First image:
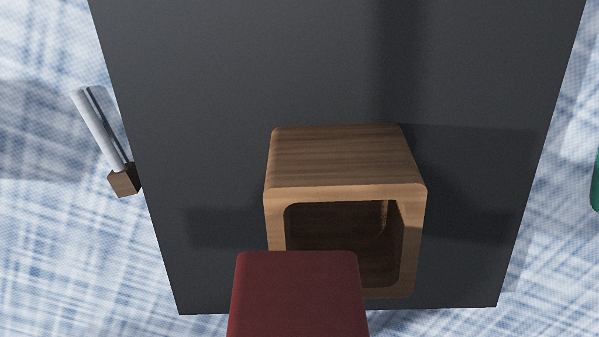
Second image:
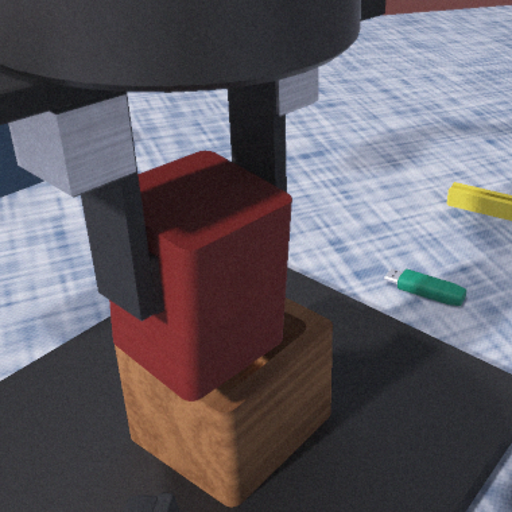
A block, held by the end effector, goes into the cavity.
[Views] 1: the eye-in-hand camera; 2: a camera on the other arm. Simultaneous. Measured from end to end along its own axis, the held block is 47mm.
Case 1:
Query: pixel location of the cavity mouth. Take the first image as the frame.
(343, 247)
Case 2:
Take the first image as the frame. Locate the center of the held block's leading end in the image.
(296, 289)
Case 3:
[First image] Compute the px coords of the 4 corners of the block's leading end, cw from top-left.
(235, 250), (358, 250), (348, 322), (244, 322)
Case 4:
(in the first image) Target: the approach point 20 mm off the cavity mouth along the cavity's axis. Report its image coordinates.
(349, 298)
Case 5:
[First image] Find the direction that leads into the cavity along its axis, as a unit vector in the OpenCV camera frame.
[0.01, -0.53, 0.85]
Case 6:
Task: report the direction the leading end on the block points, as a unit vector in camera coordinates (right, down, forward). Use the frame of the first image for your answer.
[-0.01, -0.60, 0.80]
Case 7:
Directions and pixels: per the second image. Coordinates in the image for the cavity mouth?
(227, 333)
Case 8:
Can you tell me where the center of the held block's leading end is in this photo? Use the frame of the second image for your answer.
(200, 338)
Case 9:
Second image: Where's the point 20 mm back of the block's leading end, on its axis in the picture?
(199, 282)
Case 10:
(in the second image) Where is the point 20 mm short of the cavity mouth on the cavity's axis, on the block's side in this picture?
(223, 280)
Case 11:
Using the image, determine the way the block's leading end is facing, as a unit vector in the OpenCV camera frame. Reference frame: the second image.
[-0.16, 0.85, 0.51]
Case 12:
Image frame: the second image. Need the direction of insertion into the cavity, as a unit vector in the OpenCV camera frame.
[-0.08, 0.87, 0.49]
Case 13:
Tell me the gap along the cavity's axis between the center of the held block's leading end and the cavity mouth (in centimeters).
1.12
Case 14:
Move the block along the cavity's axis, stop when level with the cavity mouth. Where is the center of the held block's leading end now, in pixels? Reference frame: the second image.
(203, 368)
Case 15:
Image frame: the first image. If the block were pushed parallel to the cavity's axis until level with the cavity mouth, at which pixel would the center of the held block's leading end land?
(297, 262)
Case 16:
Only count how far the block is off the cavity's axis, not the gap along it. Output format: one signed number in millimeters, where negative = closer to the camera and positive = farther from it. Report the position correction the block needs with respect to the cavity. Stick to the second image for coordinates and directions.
14.0
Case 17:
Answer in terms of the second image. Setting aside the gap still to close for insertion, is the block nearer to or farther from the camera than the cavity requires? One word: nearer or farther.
nearer
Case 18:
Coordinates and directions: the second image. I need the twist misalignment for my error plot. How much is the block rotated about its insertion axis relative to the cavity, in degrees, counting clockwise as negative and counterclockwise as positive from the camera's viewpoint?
-3°
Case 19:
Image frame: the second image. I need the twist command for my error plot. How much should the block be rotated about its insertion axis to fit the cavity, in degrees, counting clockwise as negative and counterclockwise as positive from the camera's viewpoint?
3°
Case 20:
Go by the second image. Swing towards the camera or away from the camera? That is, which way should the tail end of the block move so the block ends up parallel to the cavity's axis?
away
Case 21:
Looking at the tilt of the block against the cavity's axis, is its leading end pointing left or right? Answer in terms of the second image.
left
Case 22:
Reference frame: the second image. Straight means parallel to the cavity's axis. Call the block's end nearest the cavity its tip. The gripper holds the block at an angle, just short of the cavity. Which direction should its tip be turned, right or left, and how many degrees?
Right, 4 degrees
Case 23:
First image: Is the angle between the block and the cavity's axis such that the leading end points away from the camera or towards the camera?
towards
